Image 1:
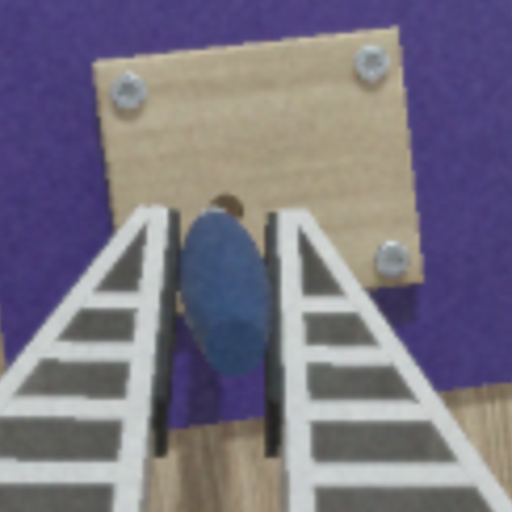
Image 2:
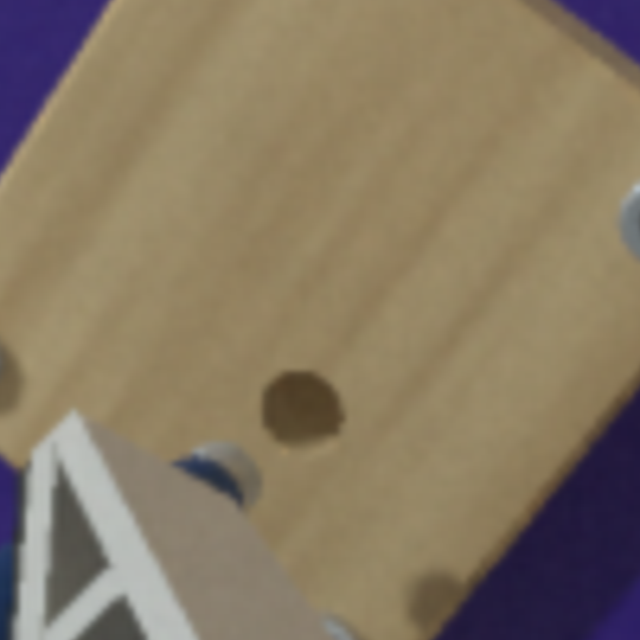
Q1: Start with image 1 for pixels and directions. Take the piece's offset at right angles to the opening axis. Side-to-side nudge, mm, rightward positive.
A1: 2.4 mm
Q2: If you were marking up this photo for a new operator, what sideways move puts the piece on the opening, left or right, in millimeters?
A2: Right, 2.4 mm
